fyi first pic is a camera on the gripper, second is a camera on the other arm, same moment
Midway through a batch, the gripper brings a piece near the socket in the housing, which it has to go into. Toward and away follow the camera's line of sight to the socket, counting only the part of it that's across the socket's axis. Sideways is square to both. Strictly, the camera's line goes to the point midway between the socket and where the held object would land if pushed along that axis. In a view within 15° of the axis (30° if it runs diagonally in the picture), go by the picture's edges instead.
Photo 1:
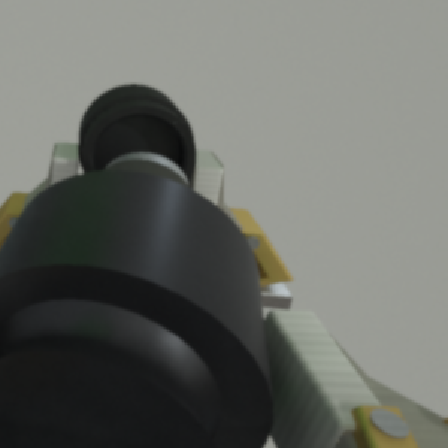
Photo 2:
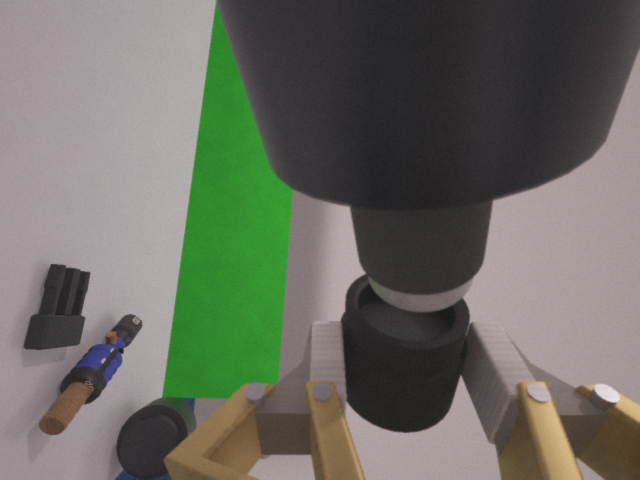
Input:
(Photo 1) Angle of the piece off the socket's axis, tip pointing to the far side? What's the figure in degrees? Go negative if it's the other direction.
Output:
-6
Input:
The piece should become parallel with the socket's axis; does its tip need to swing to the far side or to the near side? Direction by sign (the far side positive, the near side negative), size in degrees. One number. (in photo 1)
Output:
+6
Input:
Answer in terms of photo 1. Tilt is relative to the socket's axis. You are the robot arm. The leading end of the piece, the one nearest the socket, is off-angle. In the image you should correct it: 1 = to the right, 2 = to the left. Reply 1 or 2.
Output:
2
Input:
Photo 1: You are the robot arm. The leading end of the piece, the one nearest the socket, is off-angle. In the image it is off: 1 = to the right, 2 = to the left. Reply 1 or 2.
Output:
1
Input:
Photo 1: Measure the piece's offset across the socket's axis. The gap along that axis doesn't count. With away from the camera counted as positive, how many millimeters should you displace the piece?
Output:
-4.8 mm
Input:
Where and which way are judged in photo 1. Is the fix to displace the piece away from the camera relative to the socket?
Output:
No
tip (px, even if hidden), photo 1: (142, 189)
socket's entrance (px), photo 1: (137, 159)
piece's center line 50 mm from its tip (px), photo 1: (116, 301)
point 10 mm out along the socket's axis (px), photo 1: (141, 169)
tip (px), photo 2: (418, 273)
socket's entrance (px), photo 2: (405, 302)
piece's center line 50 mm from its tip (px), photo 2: (414, 63)
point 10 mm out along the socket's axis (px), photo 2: (409, 274)
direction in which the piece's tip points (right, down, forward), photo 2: [0.20, 0.75, 0.63]
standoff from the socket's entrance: 13.6 mm
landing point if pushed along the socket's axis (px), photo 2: (411, 313)
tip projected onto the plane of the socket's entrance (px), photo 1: (138, 174)
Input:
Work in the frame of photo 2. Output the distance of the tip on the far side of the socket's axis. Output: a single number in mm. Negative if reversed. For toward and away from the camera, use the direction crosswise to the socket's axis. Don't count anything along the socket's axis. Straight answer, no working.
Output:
-4.5
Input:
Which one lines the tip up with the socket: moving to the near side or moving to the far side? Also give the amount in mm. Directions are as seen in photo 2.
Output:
far side, 4.5 mm
